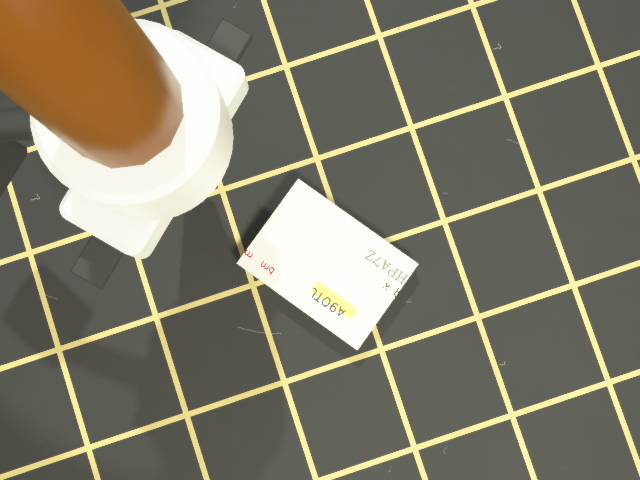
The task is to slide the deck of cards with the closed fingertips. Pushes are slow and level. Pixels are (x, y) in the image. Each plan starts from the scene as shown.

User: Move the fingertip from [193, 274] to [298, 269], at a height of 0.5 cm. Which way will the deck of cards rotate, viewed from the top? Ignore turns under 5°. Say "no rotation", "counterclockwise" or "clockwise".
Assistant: clockwise

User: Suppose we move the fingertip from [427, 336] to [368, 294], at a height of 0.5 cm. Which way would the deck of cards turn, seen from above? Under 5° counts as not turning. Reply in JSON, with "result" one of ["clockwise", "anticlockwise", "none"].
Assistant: {"result": "none"}

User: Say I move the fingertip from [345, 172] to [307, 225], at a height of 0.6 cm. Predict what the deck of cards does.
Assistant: It slides, and turns counterclockwise by about 20° (seen from above).
